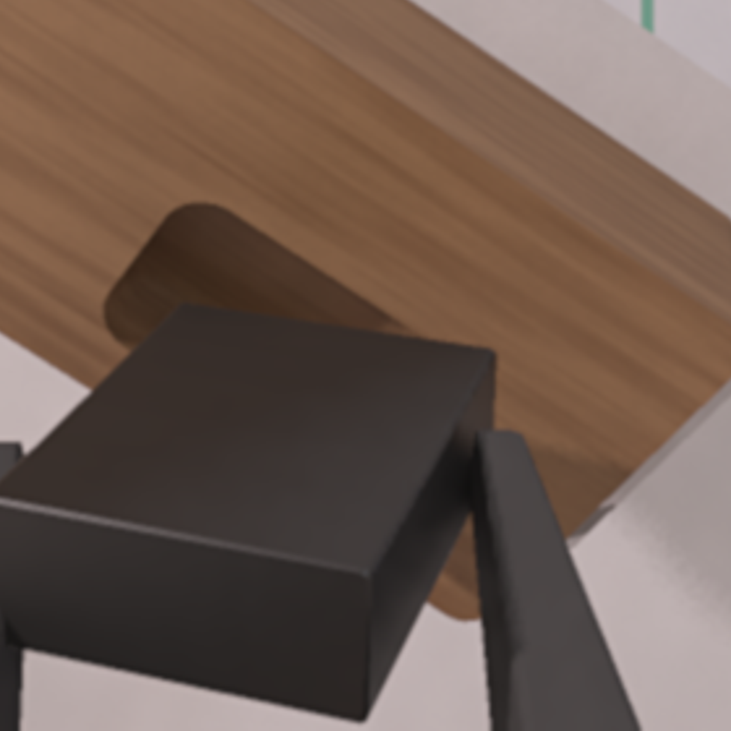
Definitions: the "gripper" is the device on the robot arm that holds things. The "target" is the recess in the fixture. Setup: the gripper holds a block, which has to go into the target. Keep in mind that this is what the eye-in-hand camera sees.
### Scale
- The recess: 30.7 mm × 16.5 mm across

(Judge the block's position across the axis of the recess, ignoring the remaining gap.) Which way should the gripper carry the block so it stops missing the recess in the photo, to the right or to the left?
It should carry it to the left.
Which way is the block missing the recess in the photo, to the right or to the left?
It's missing it to the right.
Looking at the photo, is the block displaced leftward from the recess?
No
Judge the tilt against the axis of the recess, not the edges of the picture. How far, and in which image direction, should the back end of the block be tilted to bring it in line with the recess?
12° to the right
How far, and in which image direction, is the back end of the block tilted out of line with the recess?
12° to the left
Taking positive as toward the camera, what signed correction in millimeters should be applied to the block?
-6.9 mm
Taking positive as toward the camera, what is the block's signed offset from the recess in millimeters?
+6.9 mm
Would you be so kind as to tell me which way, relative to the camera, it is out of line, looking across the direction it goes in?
Toward the camera
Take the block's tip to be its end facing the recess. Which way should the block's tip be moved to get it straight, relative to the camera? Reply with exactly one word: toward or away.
toward
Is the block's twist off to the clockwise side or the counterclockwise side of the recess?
counterclockwise
